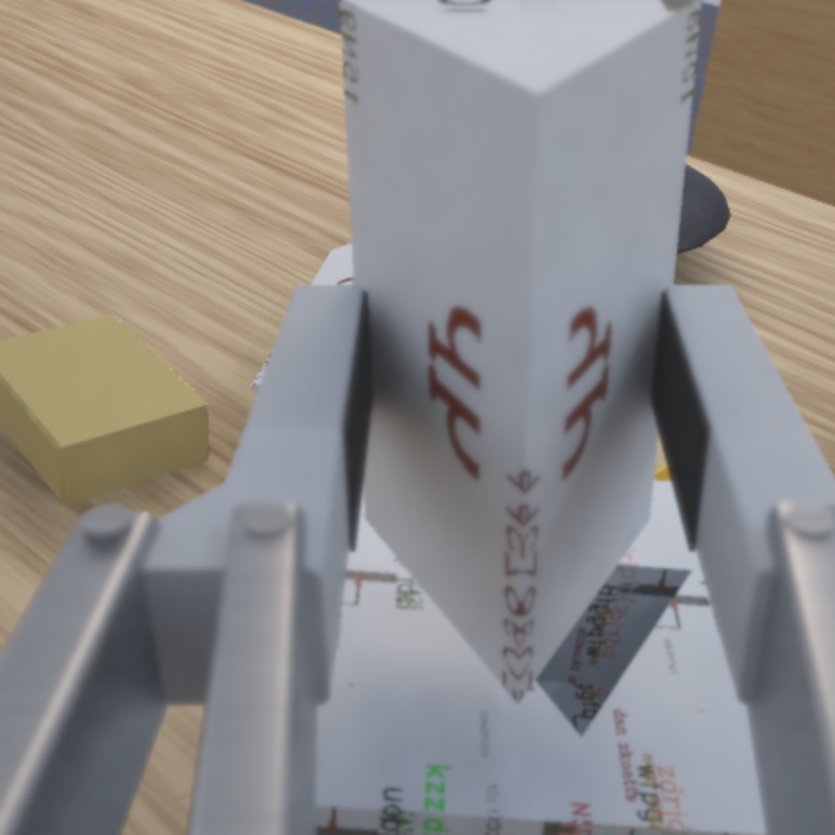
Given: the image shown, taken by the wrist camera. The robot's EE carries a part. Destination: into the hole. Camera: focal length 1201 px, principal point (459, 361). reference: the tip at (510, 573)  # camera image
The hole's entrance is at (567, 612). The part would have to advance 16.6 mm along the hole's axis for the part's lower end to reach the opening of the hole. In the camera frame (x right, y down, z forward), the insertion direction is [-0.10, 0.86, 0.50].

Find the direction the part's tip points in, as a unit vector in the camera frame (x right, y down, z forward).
[0.00, 0.87, 0.50]
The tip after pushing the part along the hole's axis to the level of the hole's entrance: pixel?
(497, 658)
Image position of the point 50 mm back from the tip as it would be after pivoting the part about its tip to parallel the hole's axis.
(558, 257)
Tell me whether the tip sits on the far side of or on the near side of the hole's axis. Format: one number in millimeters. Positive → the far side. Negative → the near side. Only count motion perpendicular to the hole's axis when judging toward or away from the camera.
-13
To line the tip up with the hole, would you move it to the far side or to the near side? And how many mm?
Far side, 13 mm
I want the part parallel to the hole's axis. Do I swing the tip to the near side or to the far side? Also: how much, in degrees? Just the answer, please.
Near side, 1 degree
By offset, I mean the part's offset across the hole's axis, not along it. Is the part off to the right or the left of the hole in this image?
The left
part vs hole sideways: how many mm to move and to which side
9 mm, right
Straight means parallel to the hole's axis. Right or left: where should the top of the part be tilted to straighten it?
right
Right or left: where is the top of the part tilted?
left
